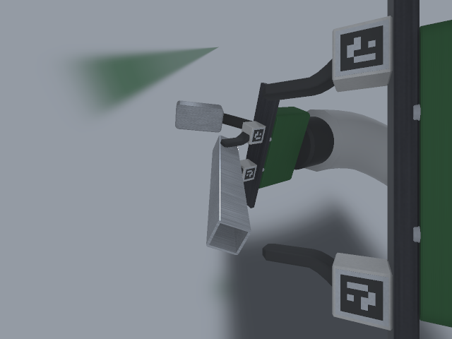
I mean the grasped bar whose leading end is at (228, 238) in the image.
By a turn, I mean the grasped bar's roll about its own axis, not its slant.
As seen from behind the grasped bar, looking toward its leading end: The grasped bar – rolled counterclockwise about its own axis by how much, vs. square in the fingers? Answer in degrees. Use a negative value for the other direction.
15
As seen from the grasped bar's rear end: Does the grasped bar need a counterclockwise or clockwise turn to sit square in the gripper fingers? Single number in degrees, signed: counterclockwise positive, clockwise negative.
-15
